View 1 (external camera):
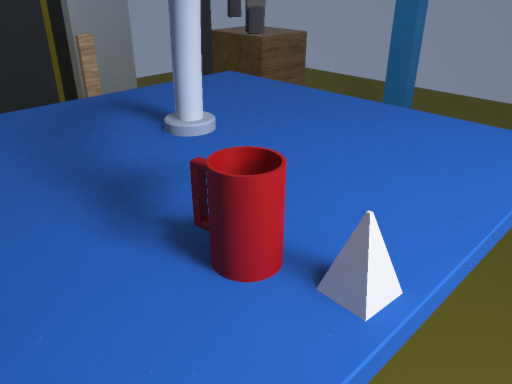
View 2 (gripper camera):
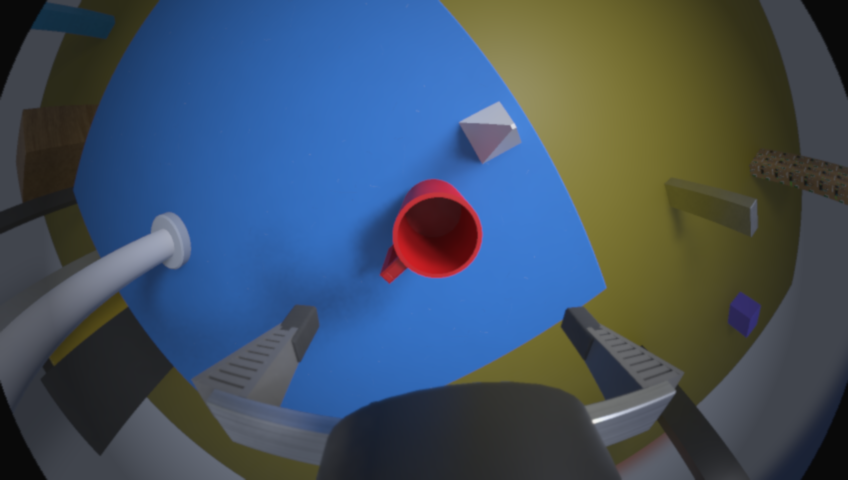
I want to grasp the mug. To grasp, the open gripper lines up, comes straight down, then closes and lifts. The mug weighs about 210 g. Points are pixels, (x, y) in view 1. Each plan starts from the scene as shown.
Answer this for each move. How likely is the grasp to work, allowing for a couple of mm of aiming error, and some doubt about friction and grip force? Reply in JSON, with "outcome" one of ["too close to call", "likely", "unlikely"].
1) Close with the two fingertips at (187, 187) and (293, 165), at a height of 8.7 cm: {"outcome": "likely"}
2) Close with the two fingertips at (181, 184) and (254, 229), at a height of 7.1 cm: {"outcome": "unlikely"}
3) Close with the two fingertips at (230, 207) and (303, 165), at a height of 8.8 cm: {"outcome": "unlikely"}
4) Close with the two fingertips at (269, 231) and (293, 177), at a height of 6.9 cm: {"outcome": "unlikely"}
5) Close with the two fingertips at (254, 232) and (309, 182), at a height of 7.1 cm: {"outcome": "unlikely"}
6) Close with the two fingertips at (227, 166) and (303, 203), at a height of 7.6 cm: {"outcome": "too close to call"}
